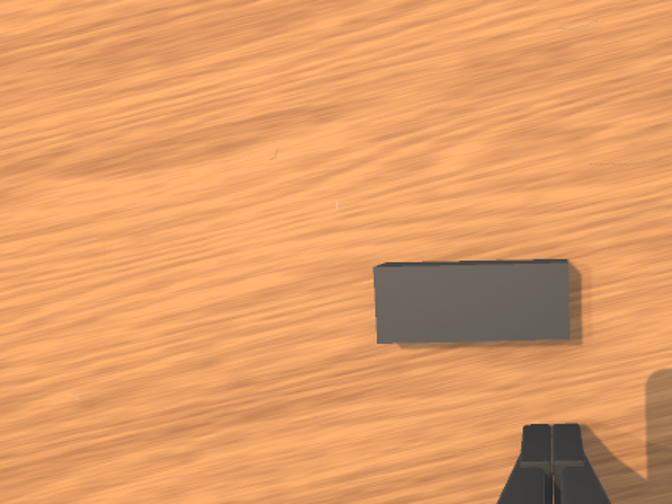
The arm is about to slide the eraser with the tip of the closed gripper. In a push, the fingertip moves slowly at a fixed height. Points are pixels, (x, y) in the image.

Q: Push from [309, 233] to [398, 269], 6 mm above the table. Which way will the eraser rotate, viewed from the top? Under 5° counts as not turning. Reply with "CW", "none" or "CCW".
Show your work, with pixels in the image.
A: In the image, it goes mostly right.
The center of mass is at [474, 300].
The push's line passes through the center of mass.
Pushing right, through the center of mass, slides it with almost no turn.
Answer: none
